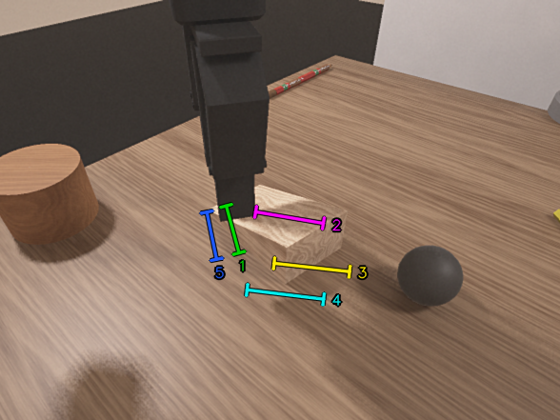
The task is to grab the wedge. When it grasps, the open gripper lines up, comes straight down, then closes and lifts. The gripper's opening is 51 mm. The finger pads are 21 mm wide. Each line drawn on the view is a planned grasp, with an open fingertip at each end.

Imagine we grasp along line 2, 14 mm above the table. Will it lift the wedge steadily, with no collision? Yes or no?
No
